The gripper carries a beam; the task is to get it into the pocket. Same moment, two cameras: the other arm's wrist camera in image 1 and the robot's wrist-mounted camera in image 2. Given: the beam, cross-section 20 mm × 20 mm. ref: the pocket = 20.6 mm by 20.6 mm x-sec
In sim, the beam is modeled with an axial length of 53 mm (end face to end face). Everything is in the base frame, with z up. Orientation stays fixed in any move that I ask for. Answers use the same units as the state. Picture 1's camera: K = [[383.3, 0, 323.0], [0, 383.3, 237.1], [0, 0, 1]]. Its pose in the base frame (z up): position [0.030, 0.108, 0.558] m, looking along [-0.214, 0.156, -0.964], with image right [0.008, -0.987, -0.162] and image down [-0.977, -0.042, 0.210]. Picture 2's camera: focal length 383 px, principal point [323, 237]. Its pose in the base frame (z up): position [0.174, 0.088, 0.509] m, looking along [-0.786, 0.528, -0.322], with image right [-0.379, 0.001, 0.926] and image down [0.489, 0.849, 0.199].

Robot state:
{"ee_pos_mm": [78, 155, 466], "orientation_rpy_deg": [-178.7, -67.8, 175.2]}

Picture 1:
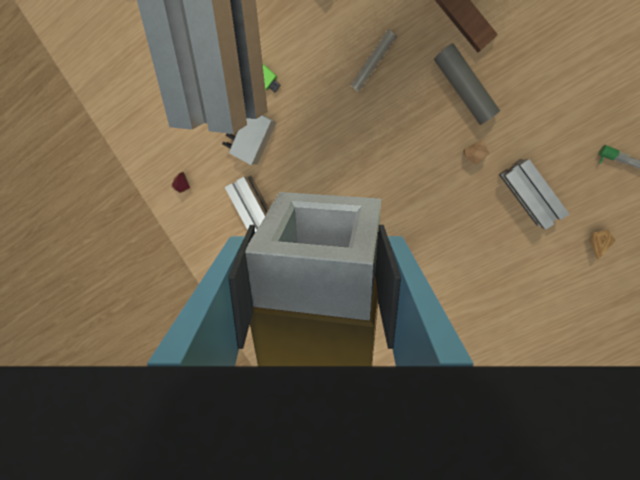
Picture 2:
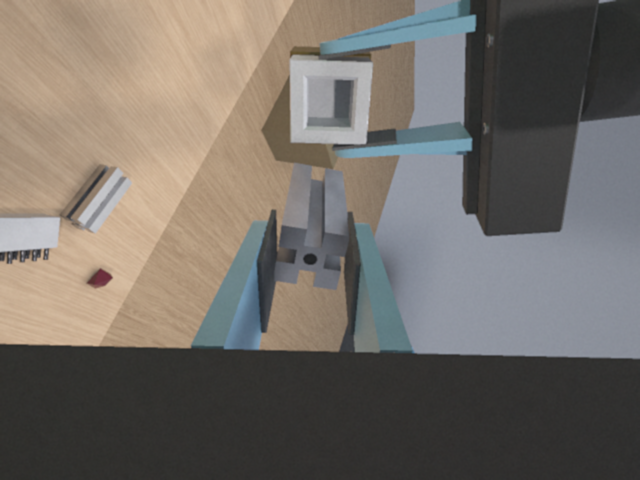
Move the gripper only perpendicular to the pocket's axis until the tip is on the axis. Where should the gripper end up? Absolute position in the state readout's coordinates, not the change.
[75, 126, 472]

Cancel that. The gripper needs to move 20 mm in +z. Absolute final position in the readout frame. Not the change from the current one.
[78, 155, 486]

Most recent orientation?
[-178.7, -67.8, 175.2]
